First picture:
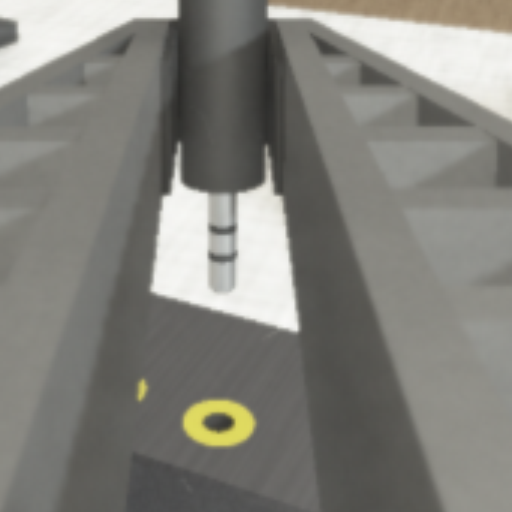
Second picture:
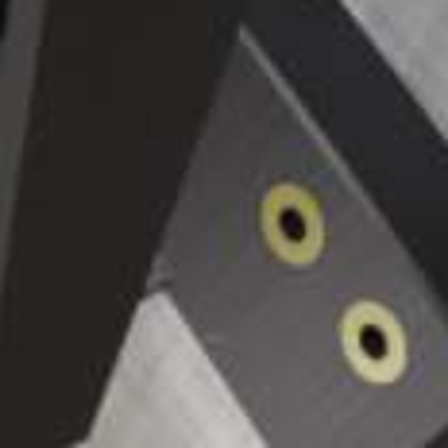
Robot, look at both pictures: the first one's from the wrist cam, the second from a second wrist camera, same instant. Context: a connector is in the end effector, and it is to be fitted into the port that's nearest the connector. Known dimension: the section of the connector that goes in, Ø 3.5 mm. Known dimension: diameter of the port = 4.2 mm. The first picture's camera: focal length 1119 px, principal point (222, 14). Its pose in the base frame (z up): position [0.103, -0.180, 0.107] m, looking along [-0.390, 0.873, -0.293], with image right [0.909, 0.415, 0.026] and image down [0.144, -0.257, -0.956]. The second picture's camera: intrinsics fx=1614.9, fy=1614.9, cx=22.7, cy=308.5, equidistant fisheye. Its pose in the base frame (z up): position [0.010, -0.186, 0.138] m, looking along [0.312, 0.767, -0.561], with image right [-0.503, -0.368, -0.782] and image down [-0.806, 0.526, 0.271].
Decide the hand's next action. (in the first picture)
Swing the connector's tail end 6° to the near side, pivoting on its leading end. Then slide it straight in.
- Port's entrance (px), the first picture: (218, 422)
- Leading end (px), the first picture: (222, 289)
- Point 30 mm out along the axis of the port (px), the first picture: (225, 206)
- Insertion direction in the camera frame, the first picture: [-0.03, 0.96, 0.29]
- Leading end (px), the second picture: (164, 270)
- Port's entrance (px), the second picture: (292, 224)
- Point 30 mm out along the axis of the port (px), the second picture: (78, 300)
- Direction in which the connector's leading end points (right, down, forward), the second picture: [0.77, -0.37, 0.52]
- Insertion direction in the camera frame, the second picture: [0.78, -0.27, 0.56]
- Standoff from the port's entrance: 19 mm
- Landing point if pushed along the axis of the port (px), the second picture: (292, 225)
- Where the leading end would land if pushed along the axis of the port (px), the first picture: (218, 422)
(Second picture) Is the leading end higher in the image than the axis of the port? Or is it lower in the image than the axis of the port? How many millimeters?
0 mm
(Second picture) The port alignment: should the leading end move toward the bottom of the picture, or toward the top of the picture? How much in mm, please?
0 mm
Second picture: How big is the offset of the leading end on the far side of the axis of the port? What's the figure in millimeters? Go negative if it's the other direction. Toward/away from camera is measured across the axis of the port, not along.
0
